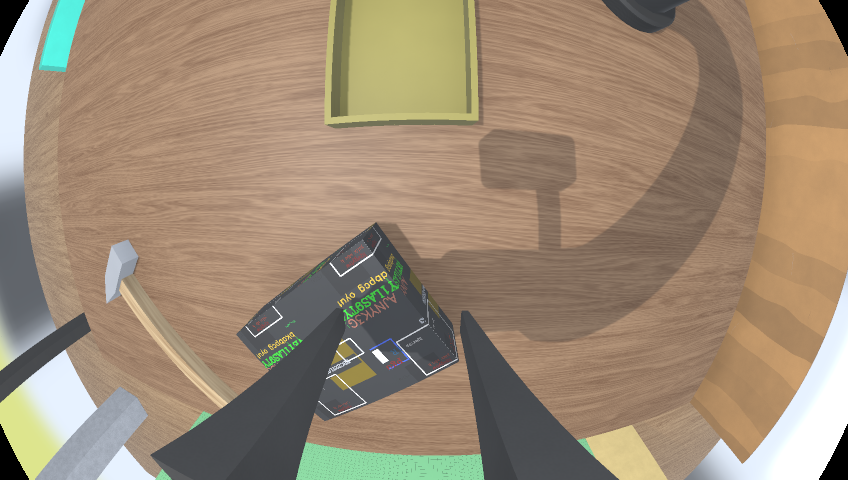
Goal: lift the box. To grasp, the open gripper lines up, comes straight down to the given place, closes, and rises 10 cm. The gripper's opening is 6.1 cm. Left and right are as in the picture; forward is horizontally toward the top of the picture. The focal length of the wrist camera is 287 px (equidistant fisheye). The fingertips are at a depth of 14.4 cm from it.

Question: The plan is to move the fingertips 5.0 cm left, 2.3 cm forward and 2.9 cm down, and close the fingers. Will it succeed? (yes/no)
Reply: no

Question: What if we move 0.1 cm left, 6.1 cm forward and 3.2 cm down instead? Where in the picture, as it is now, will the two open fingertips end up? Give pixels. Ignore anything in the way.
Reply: [348, 194] and [455, 195]

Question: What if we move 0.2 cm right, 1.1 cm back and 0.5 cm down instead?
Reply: [351, 329] and [461, 332]

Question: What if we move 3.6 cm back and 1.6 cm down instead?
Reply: [356, 354] and [453, 356]

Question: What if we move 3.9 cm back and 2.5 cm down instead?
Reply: [360, 349] and [452, 350]

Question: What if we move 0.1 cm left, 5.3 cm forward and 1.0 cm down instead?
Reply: [339, 214] and [461, 215]

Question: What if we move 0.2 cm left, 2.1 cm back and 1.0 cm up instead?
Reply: [340, 360] and [455, 363]

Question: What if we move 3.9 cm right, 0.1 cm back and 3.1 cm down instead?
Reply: [418, 295] and [514, 294]
